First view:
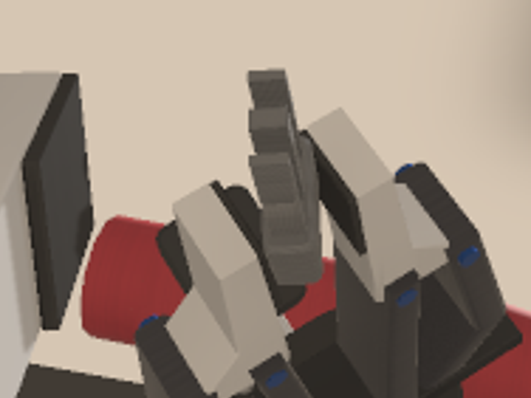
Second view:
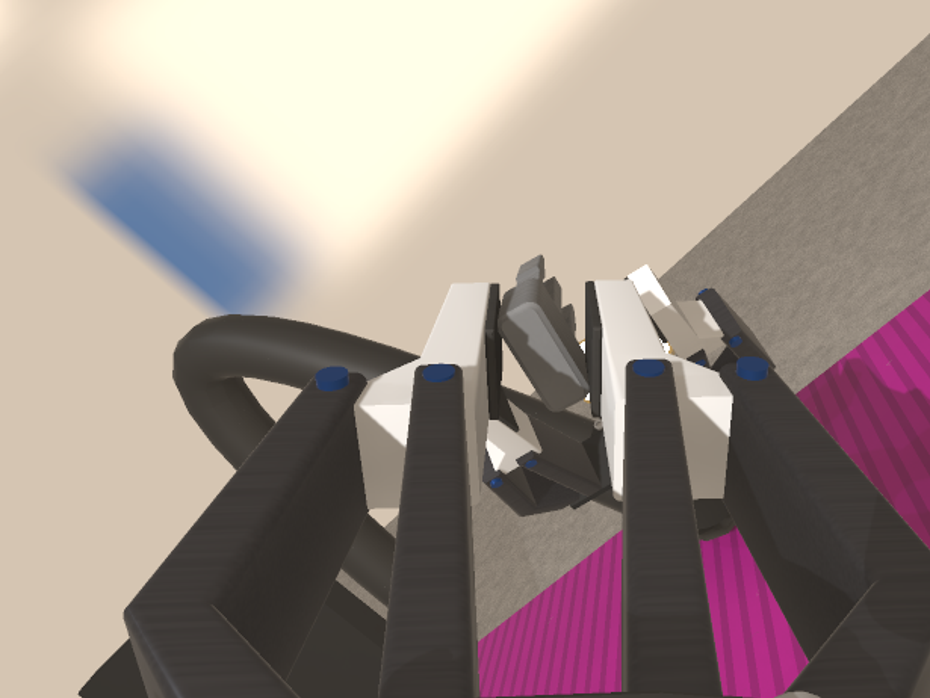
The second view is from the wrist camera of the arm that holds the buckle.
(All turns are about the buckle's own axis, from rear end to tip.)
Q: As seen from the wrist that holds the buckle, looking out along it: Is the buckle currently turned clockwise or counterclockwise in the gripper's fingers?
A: counterclockwise
